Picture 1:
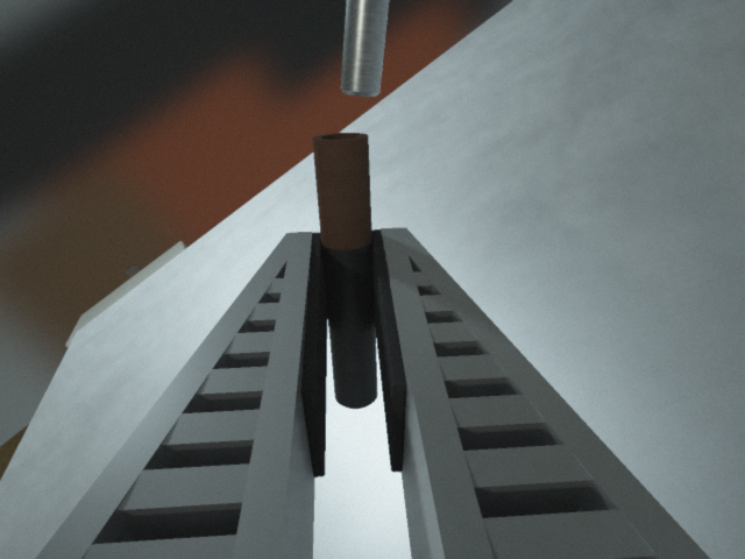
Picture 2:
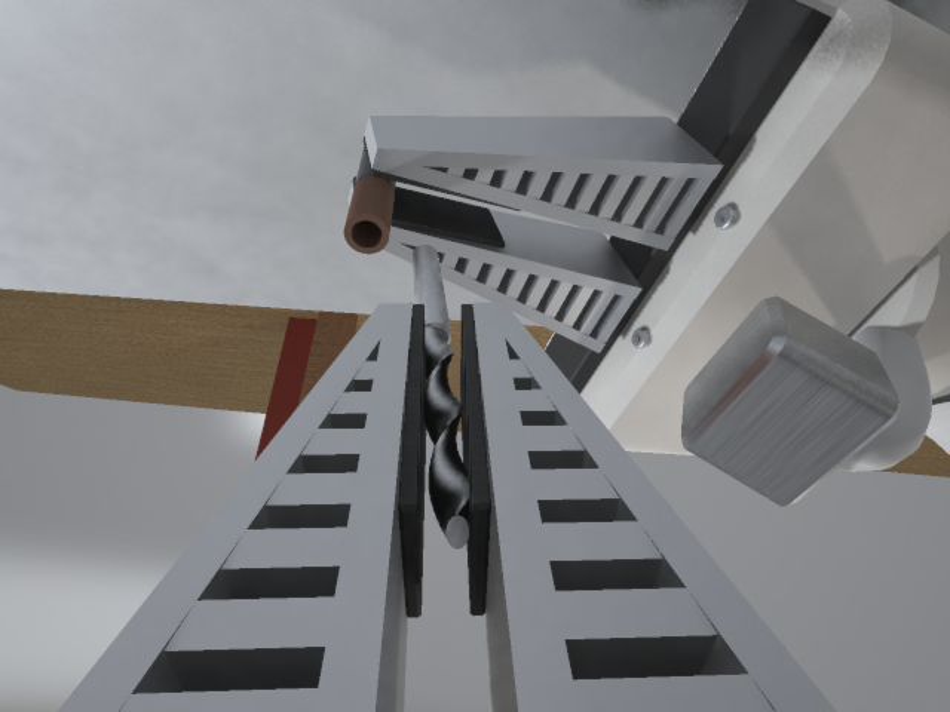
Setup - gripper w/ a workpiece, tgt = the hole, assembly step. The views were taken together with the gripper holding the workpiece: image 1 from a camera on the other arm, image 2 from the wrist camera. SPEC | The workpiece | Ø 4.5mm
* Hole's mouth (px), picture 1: [340, 136]
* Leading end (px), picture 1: [359, 94]
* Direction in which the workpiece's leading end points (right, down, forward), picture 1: [-0.10, 0.89, 0.44]
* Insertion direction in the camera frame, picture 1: [0.04, 0.91, 0.42]
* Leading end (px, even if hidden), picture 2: [424, 256]
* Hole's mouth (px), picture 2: [366, 234]
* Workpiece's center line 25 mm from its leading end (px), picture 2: [434, 336]
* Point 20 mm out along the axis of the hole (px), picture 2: [354, 303]
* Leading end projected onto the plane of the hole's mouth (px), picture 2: [425, 238]
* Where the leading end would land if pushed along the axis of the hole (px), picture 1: [362, 147]
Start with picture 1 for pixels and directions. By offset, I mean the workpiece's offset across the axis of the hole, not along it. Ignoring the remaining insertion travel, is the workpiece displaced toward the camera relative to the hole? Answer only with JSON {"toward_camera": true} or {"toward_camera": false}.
{"toward_camera": true}
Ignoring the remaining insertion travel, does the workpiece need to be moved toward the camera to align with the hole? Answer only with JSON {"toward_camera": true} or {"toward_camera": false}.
{"toward_camera": false}
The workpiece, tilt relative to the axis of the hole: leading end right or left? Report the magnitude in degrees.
8 degrees left
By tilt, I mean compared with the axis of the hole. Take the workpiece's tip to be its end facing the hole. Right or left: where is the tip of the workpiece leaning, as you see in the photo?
left
